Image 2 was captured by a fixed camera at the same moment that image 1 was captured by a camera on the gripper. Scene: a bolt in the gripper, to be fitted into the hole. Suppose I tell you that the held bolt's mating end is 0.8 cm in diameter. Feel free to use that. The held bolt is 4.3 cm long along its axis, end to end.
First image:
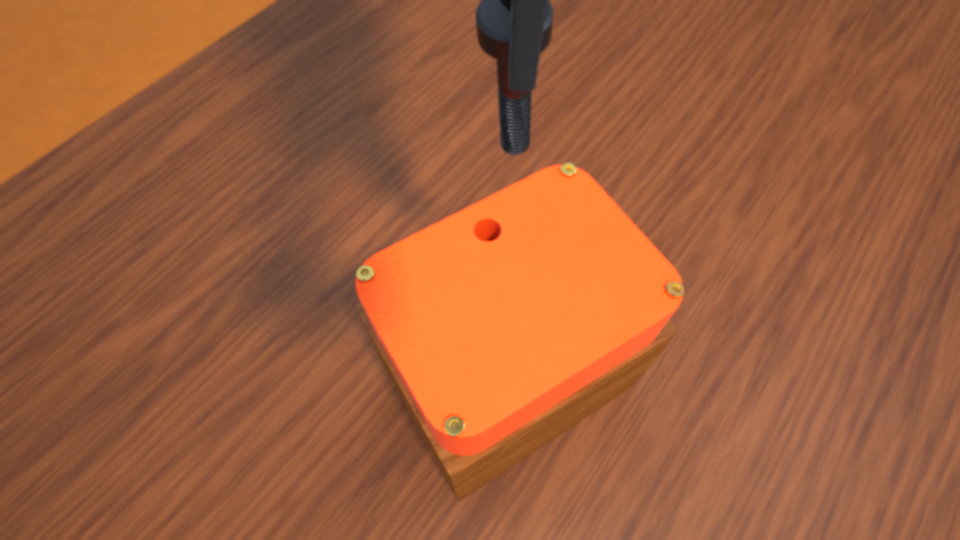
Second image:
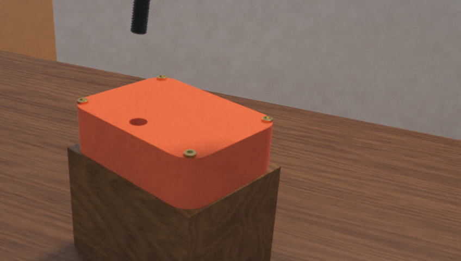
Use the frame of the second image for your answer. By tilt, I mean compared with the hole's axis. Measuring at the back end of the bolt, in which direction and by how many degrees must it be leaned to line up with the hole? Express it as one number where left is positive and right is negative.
+6°
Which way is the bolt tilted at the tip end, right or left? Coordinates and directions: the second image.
Left
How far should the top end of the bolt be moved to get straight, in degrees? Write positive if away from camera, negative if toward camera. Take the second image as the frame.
+3°
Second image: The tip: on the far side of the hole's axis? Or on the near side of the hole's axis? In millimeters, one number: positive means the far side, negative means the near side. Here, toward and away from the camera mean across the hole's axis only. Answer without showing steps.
7.2
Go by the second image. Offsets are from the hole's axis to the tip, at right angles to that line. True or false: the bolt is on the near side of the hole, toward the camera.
False
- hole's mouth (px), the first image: [487, 230]
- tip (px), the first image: [515, 143]
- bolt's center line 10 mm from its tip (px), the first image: [514, 119]
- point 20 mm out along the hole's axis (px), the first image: [488, 194]
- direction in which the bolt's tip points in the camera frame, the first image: [0.06, 0.39, 0.92]
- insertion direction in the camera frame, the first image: [0.00, 0.49, 0.87]
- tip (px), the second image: [138, 31]
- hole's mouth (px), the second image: [138, 121]
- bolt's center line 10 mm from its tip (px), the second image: [140, 11]
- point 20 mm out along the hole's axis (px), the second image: [137, 84]
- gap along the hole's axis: 44.3 mm
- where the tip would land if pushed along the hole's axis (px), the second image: [139, 116]
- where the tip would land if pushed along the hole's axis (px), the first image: [508, 234]
